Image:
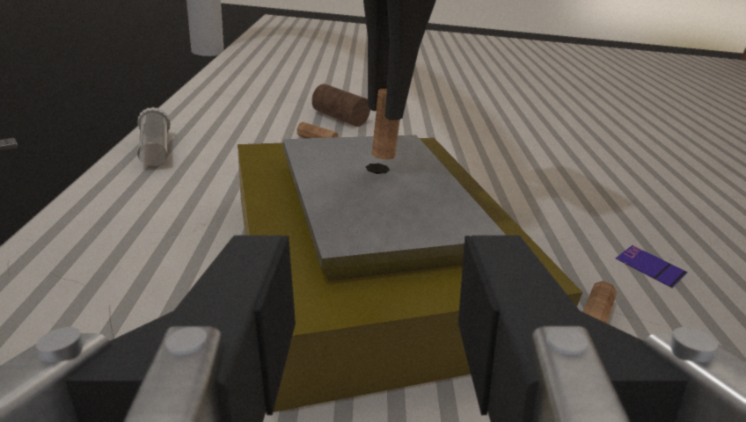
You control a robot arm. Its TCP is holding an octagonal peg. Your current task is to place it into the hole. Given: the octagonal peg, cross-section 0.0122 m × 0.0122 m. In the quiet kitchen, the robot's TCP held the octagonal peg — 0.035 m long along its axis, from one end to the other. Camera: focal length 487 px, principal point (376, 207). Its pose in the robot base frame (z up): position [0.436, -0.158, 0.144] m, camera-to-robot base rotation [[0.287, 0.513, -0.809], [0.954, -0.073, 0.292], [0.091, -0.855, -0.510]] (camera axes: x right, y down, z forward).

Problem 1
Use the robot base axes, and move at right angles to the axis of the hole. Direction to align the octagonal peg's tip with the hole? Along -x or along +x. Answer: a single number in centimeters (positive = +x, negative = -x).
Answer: 0.12
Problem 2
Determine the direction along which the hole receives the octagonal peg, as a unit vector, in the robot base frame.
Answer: [0.00, 0.00, -1.00]
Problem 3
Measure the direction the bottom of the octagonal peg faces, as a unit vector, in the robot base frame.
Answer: [0.10, -0.05, -0.99]
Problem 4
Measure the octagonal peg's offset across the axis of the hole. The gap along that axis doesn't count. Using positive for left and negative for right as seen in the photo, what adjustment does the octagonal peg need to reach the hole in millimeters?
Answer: +2.4 mm
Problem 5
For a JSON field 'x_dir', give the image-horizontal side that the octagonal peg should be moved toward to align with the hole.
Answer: left
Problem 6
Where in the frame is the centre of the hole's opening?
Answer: (377, 168)
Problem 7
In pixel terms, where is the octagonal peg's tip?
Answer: (383, 155)
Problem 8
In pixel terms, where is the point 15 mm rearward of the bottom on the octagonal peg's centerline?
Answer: (386, 129)
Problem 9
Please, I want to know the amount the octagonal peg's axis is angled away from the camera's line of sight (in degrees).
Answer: 72 degrees
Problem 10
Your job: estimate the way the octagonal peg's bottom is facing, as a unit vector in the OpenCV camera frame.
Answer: [-0.11, 0.90, 0.41]
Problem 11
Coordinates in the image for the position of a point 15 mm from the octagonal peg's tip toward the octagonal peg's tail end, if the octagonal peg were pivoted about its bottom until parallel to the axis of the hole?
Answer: (386, 129)
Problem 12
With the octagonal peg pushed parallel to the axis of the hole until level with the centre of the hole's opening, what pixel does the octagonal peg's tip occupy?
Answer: (382, 167)
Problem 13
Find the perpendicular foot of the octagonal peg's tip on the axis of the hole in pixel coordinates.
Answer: (378, 156)
